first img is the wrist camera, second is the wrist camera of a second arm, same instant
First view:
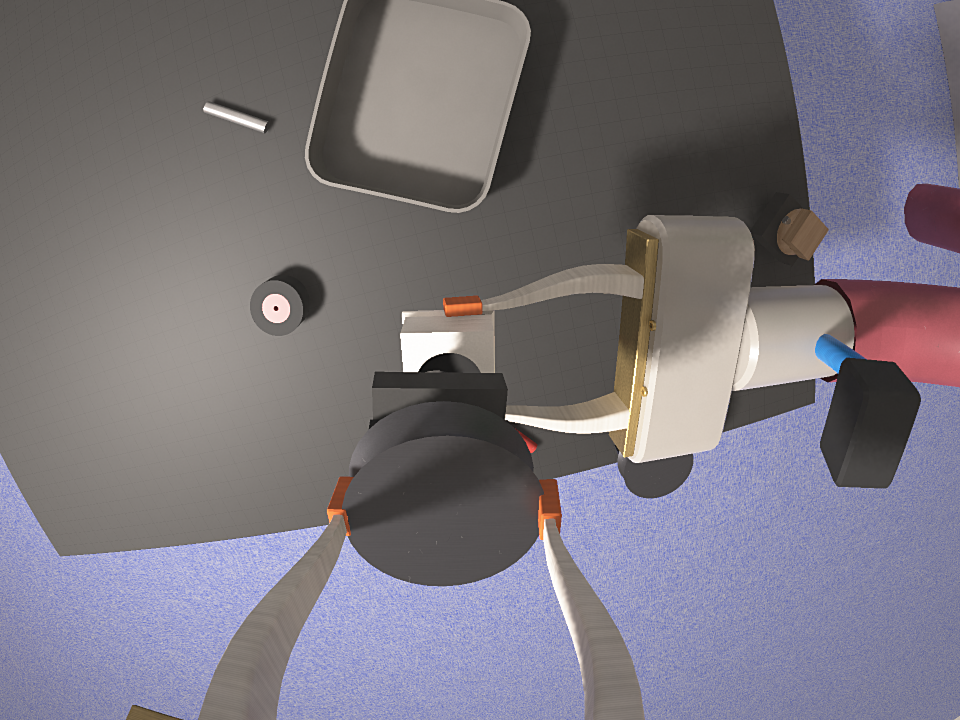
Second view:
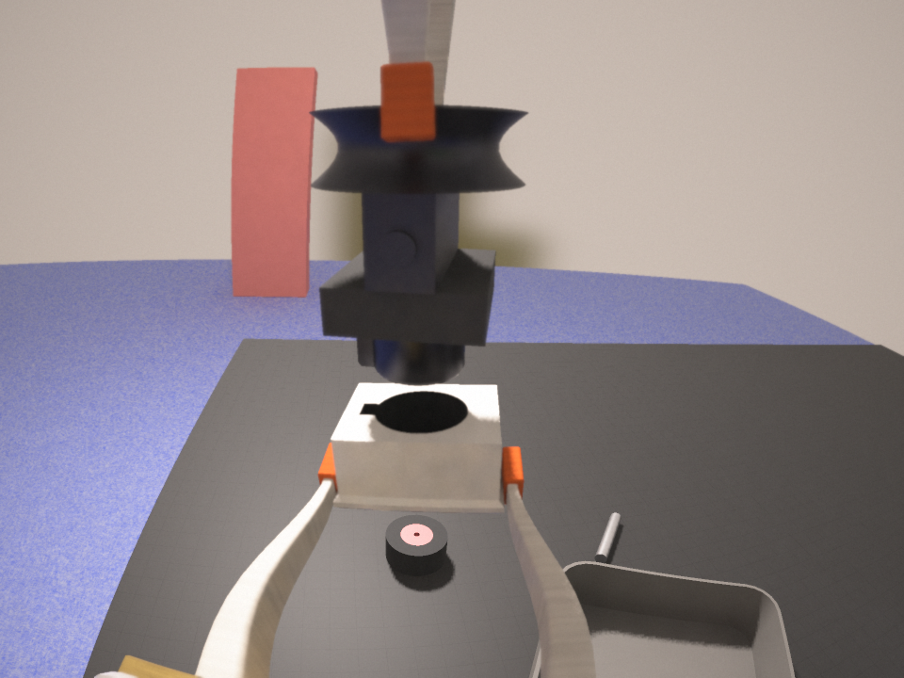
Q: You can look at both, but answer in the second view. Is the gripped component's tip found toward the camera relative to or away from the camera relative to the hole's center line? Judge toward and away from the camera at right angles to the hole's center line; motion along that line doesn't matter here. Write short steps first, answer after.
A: The second view: tip at [419, 365], hole at [421, 410]
The first view: tip at [436, 399], hole at [449, 383]
Let g be the gap along the axis, d the offset away from the second view's camera, and s the offset to the right in the second view
s ≈ -0.2 mm
In the second view it looks 13.4 mm out along the axis: 0.89 g + 0.46 d = 13.4
In the first view it looks -4.9 mm across the axis (right is positive): -0.98 d - 0.2 s = -4.9
Solving: g = 12.5 mm, d = 5.0 mm
Answer: away
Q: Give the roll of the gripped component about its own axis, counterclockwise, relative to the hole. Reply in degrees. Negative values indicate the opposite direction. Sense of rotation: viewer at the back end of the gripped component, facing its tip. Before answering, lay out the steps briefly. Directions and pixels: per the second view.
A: Across its tip, its midline runs from [371, 361] to [469, 369]
Matched to the hole, that would run from [370, 363] to [469, 367]
So it's rolled about 5° clockwise
Answer: -5
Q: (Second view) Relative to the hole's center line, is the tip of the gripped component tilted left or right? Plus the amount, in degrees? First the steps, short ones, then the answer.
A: Tip at [419, 365]
50 mm back along its center line: [418, 195]
If it were straight, that would be at [415, 194]
The difference has a component of 3.2 px right
At about 3.72 px/mm, that's 3.2 / 3.72 = 0.9 mm
Its back end leans asin(0.9 / 50) = 1° that way, so its tip points left
Answer: left, 1°
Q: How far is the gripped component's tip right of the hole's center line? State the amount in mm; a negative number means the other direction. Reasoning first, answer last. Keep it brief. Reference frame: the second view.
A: Tip at [419, 365], hole at [421, 410]
Gap along the axis ≈ 12.4 mm
Pushed straight in, it lands at [420, 402]
Its miss has a component of 0.6 px left
Scale that way ≈ 3.3 px/mm
Offset = 0.6 / 3.3 = 0.2 mm
Answer: -0.2
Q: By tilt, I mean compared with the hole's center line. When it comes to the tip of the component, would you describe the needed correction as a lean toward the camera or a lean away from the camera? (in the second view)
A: Toward
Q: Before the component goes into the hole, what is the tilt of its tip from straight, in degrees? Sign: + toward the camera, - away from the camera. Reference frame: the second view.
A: -5°
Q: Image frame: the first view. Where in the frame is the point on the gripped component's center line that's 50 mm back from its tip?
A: [441, 473]
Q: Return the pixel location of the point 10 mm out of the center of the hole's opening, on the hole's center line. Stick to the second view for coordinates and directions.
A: [420, 379]
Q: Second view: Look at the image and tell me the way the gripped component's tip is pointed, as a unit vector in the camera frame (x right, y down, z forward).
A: [-0.02, 0.92, 0.39]
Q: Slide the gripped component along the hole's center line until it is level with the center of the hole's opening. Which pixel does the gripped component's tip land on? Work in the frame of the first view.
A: [437, 385]
